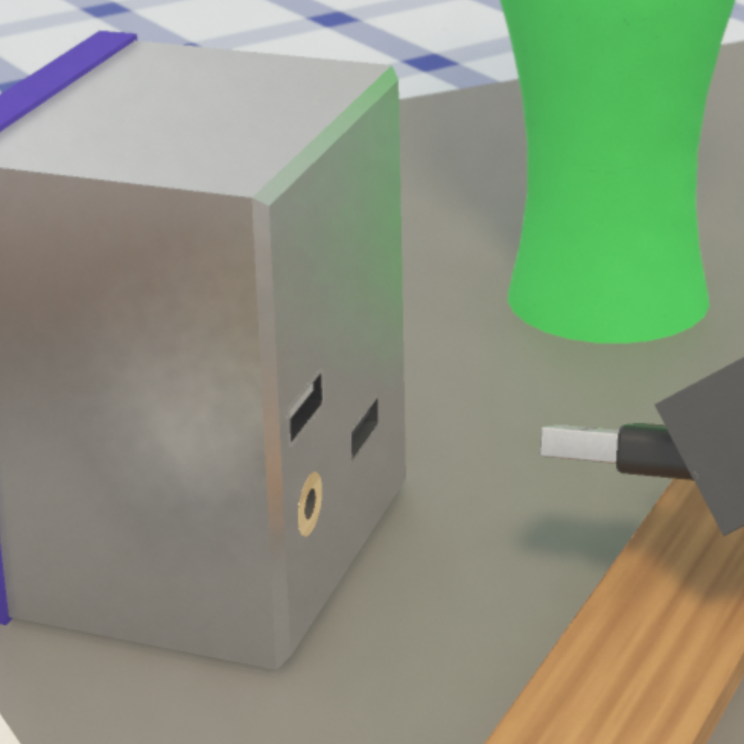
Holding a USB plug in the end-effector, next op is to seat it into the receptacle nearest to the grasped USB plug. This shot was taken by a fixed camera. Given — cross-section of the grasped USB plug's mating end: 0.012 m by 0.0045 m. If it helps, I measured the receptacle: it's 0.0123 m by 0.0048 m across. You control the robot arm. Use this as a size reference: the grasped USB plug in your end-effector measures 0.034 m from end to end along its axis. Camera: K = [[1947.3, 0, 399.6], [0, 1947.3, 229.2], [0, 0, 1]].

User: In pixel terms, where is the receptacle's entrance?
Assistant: (364, 428)

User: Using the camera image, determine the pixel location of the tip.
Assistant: (549, 440)

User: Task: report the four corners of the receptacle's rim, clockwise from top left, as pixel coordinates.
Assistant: (377, 397), (378, 423), (351, 460), (350, 433)

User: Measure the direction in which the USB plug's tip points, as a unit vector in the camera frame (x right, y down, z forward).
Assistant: [-0.95, -0.06, 0.31]

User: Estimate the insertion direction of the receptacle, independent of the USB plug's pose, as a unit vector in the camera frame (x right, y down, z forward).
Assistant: [-0.95, -0.12, 0.30]

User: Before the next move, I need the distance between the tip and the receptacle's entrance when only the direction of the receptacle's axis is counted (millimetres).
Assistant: 30.2

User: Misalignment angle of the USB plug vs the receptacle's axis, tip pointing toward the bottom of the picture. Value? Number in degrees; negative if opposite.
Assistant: 3

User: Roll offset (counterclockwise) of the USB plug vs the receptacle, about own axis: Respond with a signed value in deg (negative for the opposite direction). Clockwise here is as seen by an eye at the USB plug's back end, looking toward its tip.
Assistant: -27

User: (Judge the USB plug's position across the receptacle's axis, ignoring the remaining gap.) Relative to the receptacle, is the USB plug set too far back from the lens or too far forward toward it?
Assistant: Too far forward toward the lens, 1.4 mm.
